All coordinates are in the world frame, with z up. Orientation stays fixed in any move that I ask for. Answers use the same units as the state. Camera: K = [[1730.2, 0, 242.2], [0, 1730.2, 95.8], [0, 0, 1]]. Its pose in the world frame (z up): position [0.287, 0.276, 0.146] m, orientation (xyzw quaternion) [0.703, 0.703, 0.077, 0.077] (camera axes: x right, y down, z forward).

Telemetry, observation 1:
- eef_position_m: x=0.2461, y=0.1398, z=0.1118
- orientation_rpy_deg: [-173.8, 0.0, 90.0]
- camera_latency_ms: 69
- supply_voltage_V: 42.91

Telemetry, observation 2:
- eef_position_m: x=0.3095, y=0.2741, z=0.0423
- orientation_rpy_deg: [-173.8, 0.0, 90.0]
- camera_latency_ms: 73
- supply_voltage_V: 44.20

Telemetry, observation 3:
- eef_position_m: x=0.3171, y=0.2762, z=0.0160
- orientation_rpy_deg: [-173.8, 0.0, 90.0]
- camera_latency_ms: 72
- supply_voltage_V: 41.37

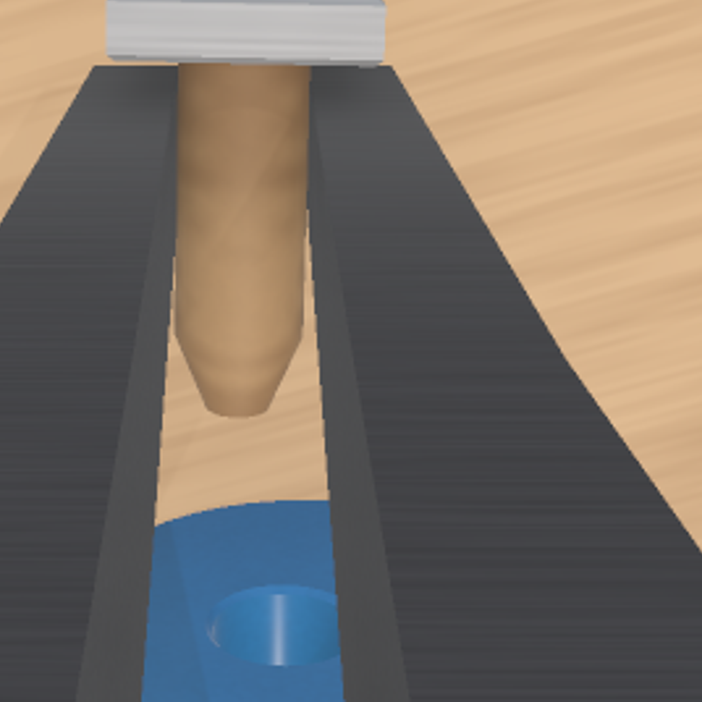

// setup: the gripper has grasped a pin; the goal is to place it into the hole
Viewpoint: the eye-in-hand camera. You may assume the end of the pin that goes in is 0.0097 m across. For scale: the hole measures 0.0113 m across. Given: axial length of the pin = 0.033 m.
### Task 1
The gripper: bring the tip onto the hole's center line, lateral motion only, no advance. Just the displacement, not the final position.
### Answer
x=0.0000, y=0.0037, z=-0.0001
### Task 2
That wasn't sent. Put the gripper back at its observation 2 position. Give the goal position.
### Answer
x=0.3095, y=0.2741, z=0.0423
